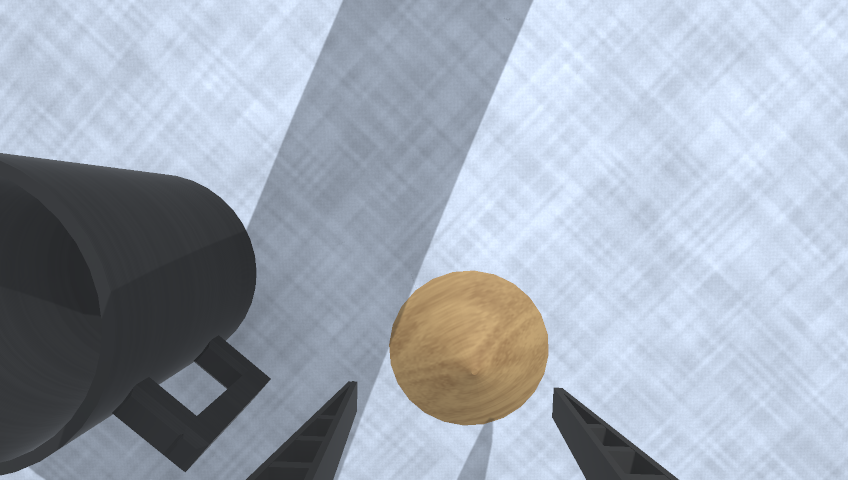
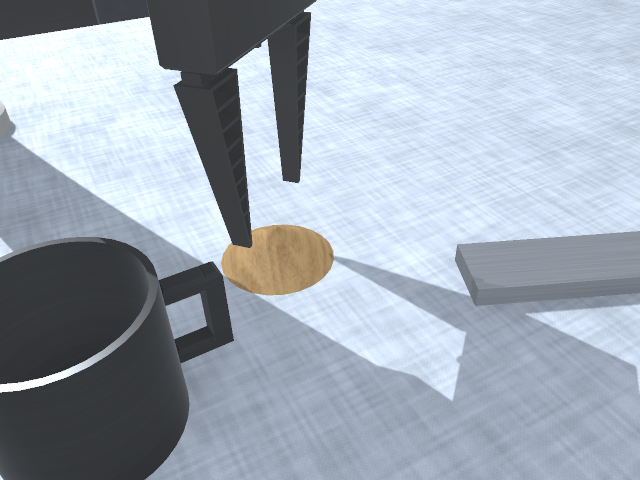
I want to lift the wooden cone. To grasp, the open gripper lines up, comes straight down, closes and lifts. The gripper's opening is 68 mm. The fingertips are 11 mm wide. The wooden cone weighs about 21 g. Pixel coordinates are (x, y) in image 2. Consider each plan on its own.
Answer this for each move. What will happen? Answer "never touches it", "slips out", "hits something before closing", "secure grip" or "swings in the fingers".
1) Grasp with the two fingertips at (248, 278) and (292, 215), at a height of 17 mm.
slips out
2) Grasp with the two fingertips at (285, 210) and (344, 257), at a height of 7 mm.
slips out
